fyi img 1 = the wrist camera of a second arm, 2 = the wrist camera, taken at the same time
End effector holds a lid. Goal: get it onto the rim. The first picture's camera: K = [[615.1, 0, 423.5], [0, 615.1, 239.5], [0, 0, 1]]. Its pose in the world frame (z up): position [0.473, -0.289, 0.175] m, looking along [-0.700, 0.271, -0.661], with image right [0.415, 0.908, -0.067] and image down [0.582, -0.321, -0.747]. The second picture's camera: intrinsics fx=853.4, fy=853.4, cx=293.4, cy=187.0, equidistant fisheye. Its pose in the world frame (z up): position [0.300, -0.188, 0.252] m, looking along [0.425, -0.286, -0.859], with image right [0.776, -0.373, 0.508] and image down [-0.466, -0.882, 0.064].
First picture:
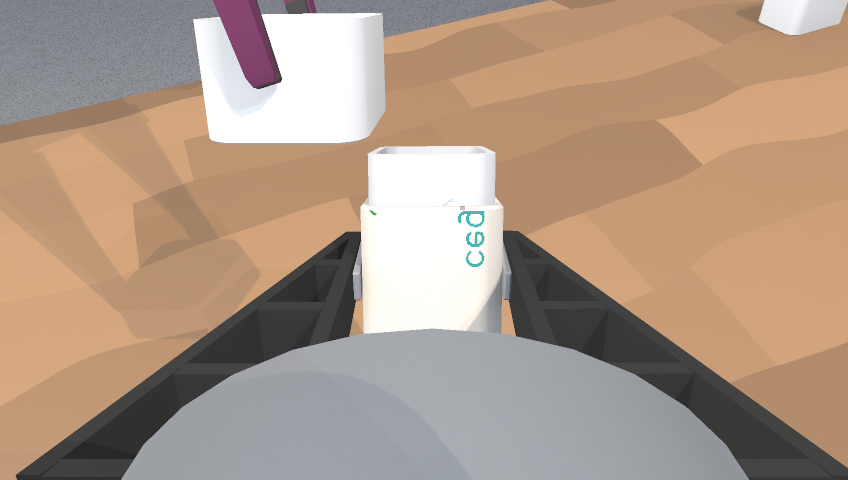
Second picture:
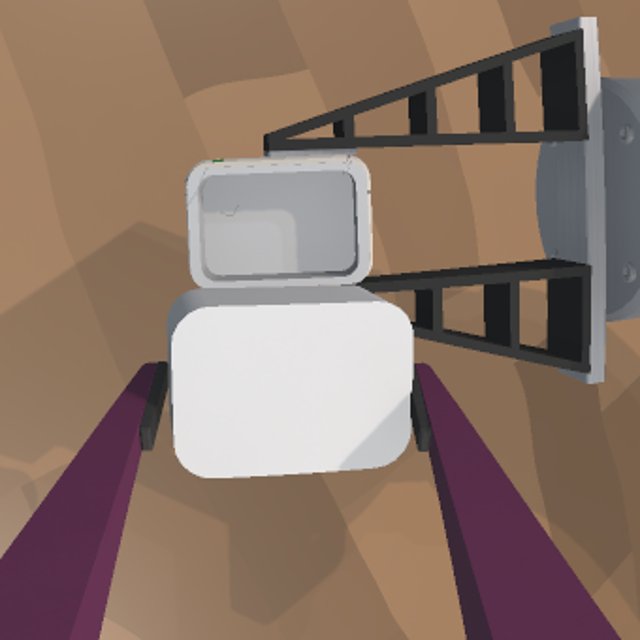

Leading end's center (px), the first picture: [307, 122]
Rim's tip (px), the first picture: [431, 149]
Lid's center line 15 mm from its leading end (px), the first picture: [301, 52]
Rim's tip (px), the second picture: [278, 226]
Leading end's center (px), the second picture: [275, 363]
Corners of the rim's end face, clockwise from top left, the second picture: [186, 168], [365, 161], [370, 282], [191, 289]
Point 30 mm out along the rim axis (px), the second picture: [274, 239]
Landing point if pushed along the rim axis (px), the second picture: [276, 356]
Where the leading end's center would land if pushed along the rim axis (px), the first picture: [308, 150]
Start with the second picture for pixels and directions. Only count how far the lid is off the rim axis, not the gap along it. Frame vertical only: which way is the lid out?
Toward the bottom
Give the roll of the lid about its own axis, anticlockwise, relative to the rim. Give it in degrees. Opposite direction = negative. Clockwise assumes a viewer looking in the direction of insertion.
-2
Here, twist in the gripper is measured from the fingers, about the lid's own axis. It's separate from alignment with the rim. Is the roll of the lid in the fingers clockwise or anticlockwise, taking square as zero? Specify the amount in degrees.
0 degrees
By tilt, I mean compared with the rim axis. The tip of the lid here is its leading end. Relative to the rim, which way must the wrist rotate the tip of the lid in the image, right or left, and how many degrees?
Right, 10 degrees
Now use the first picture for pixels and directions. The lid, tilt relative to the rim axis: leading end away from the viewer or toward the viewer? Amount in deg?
10 degrees away
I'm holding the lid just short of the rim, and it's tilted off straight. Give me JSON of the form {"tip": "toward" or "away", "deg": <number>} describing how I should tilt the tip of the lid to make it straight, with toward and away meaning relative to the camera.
{"tip": "toward", "deg": 10}
